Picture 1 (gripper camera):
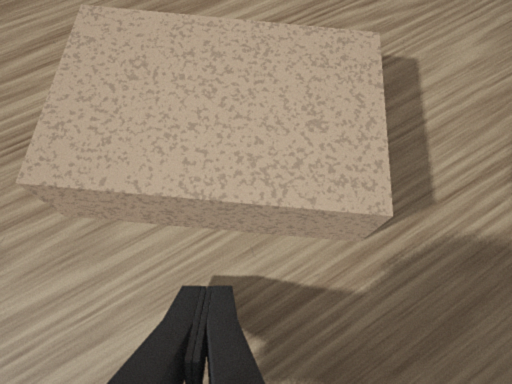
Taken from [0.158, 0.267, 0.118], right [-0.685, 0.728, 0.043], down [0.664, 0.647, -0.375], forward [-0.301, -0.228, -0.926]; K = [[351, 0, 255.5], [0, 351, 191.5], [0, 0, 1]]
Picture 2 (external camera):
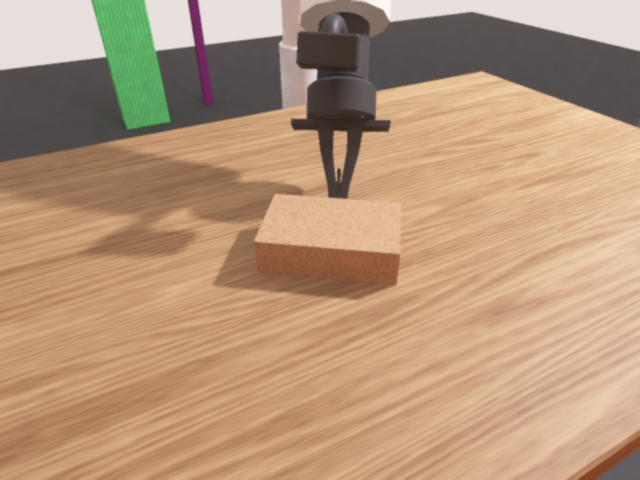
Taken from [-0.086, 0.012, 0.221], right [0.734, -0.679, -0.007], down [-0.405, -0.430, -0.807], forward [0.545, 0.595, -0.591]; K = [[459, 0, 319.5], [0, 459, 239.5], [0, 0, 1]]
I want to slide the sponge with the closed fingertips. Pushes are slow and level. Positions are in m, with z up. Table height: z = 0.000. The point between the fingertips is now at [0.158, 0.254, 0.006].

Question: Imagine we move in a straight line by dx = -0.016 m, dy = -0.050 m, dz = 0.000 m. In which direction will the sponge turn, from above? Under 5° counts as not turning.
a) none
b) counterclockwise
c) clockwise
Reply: c
